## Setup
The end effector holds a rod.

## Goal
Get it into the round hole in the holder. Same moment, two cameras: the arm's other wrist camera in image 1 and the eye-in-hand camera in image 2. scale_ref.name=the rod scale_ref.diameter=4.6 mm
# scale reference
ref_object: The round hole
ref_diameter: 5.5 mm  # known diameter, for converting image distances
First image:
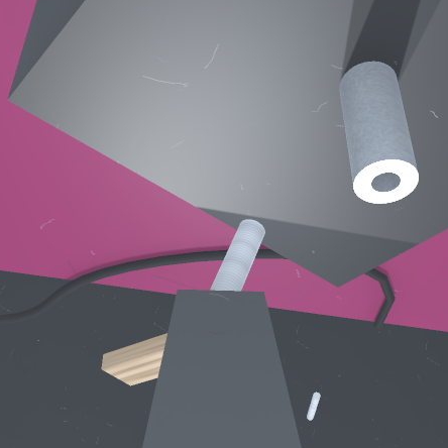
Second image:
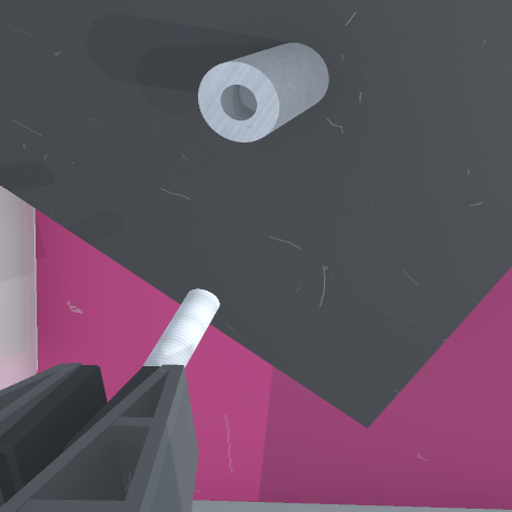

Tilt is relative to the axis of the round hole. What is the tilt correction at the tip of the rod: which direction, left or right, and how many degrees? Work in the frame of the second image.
Left, 3°
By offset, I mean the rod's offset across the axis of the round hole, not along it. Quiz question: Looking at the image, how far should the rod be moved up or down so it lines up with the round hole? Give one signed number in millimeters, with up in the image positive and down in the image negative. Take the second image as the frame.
+26 mm
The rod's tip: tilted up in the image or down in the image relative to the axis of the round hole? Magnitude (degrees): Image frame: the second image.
19° up
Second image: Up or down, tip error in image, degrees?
Up 19°
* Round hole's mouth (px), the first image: [385, 182]
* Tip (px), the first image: [252, 229]
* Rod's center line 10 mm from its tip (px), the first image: [233, 271]
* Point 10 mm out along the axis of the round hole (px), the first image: [393, 223]
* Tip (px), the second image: [203, 300]
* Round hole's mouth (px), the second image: [238, 102]
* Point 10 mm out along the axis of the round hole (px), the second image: [211, 115]
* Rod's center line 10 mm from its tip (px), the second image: [172, 353]
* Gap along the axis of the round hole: 15 mm
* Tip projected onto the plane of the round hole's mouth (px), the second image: [242, 261]
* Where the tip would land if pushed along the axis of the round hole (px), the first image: [250, 167]
